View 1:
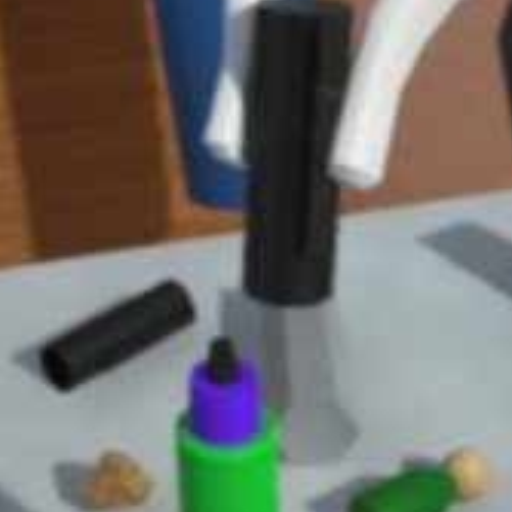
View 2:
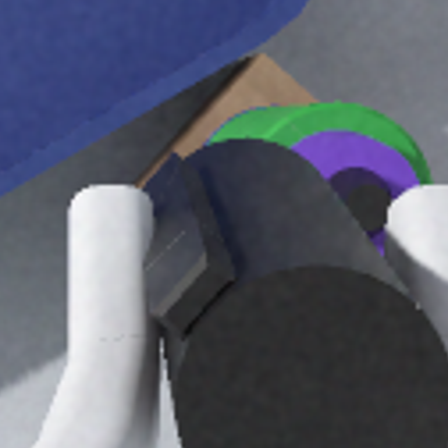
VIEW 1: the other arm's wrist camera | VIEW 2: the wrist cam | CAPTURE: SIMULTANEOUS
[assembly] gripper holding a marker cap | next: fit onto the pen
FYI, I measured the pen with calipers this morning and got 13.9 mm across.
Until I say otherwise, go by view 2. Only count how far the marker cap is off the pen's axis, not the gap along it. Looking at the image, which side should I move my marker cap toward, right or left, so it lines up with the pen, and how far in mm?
Right, 13 mm
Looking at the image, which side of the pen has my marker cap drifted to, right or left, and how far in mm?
Left, 13 mm
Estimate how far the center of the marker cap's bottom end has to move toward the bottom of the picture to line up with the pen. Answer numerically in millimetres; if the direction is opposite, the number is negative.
-2
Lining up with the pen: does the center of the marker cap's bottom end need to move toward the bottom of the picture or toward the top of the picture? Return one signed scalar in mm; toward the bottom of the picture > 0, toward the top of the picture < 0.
-2
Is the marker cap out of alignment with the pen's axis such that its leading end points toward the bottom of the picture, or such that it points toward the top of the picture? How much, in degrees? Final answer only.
Up, 8°
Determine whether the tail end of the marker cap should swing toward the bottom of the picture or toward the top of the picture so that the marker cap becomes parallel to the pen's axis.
Up
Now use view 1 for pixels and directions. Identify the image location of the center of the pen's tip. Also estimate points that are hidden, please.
(221, 342)
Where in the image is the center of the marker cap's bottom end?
(287, 289)
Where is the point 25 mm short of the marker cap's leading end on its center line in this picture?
(295, 155)
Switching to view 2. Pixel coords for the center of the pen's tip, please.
(369, 207)
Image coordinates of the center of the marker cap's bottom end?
(243, 235)
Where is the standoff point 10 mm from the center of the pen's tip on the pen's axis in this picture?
(389, 211)
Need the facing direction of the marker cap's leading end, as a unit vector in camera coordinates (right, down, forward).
[0.00, -0.12, 0.99]
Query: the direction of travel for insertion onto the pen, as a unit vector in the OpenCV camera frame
[-0.03, 0.02, 1.00]
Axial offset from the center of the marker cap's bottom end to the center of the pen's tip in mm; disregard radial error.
13 mm
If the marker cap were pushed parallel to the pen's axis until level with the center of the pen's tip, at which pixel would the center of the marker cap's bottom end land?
(227, 227)
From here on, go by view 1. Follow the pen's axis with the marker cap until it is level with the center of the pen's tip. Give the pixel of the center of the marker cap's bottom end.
(288, 351)
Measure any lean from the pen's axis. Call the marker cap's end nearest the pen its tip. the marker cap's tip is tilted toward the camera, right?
yes
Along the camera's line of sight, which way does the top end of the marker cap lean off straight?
Away from the camera
